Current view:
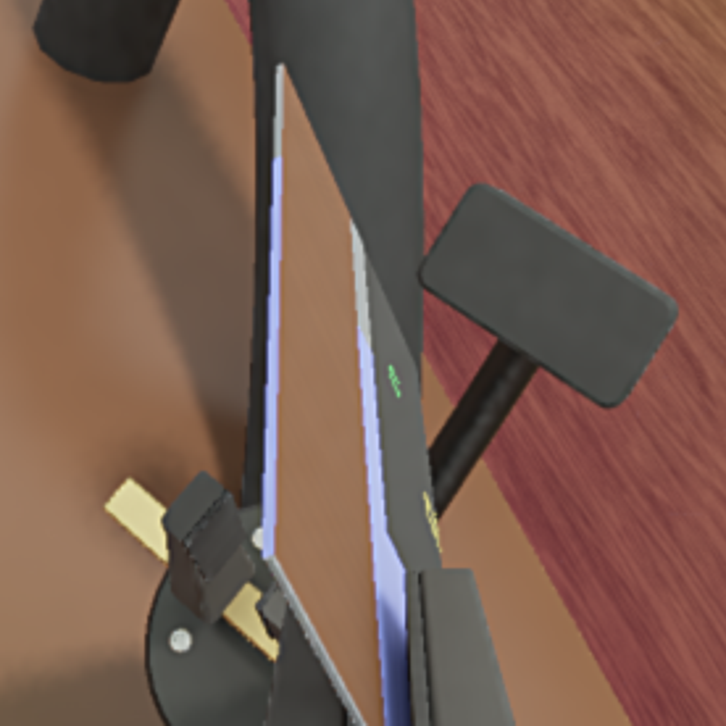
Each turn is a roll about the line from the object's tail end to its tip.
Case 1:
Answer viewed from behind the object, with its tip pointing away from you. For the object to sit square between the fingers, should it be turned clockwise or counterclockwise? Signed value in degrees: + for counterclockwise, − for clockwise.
-17.9
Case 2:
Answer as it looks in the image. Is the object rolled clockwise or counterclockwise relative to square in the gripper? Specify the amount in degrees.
counterclockwise, 17.9°
